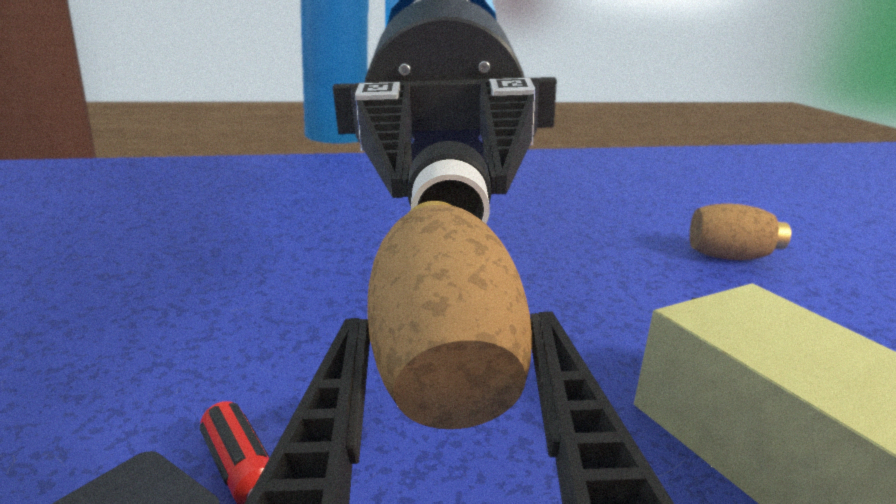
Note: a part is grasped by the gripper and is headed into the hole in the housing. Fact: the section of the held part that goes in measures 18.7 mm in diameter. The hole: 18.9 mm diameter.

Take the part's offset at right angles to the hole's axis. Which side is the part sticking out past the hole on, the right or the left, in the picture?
left
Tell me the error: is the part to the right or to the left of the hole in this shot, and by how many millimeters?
To the left, 5.2 millimeters
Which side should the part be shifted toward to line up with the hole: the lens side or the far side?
the lens side
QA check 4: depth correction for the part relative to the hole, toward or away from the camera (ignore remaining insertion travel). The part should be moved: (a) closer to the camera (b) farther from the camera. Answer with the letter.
a
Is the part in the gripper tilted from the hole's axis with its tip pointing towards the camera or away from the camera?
Towards
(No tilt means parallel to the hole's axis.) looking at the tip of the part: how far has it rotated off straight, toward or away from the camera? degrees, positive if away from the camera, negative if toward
-7°
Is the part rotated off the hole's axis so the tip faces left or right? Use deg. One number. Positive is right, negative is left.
-6
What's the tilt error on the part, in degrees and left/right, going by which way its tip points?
6° left
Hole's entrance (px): (450, 210)
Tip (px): (432, 226)
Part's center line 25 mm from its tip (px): (442, 282)
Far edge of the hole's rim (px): (450, 238)
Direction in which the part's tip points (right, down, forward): [-0.12, -0.61, 0.79]
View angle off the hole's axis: 26 deg
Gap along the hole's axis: 6.0 mm
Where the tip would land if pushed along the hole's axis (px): (433, 217)
